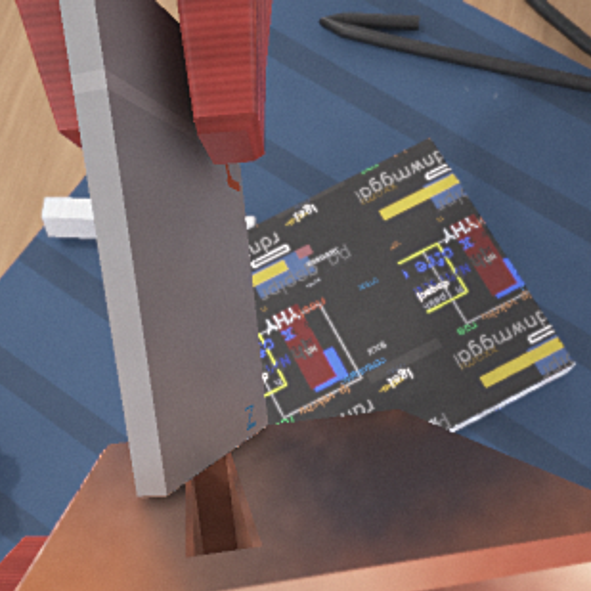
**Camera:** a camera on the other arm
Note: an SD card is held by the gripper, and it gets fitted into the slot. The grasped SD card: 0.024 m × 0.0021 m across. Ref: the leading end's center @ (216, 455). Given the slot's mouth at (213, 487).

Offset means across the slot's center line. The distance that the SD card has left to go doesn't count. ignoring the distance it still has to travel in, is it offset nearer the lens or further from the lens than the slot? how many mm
further from the lens, 10 mm
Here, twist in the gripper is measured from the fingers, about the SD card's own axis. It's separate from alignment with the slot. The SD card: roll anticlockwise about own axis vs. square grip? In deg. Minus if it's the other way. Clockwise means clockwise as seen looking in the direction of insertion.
-13.7
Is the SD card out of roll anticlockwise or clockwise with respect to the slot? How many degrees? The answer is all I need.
22.7° clockwise
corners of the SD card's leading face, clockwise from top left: (137, 498), (248, 427), (268, 426), (167, 498)
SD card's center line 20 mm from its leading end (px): (183, 196)
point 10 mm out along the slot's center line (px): (194, 337)
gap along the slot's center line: 0 mm
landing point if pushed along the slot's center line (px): (216, 457)
